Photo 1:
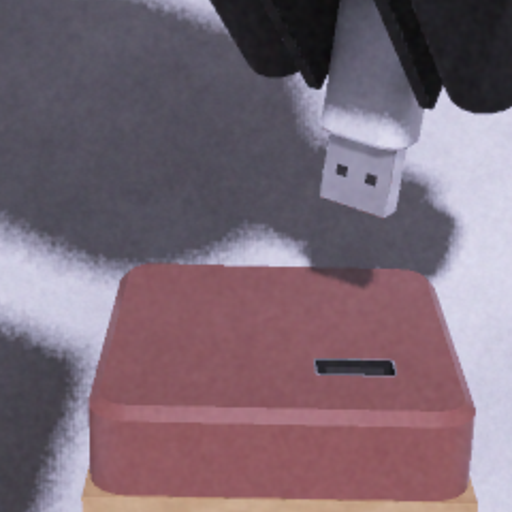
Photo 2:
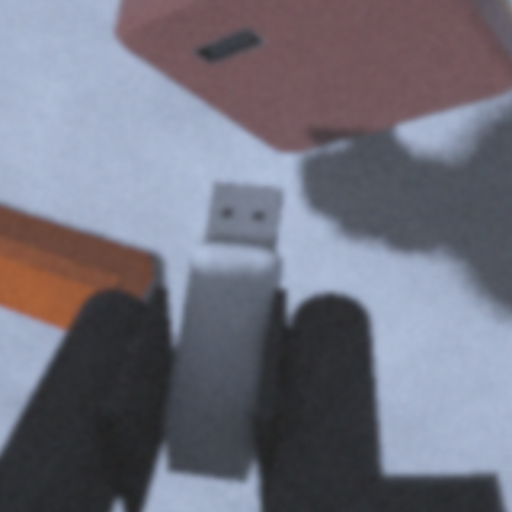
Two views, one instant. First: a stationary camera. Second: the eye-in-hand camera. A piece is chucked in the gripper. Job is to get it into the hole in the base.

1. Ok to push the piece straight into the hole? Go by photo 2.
Not yet. Tilt the piece's back end 5.3 degrees right and 2.9 degrees closer to the camera, pivoting on its leading end. Turn it 31.6 degrees counterclockwise, as seen from its back end. Move the piece 5.4 mm left and 5.8 mm closer to the camera. Then push it straight in.
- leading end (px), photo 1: [357, 204]
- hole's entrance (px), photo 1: [355, 367]
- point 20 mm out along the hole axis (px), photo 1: [361, 254]
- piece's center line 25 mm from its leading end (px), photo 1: [382, 55]
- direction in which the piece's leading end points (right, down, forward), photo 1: [-0.14, 0.93, 0.35]
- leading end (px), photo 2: [249, 188]
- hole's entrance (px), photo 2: [228, 46]
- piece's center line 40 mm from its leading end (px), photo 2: [214, 420]
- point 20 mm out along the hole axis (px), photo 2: [220, 143]
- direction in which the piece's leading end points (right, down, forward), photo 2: [0.11, -0.93, 0.35]
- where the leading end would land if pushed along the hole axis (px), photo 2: [256, 66]
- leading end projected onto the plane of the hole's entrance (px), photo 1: [348, 345]
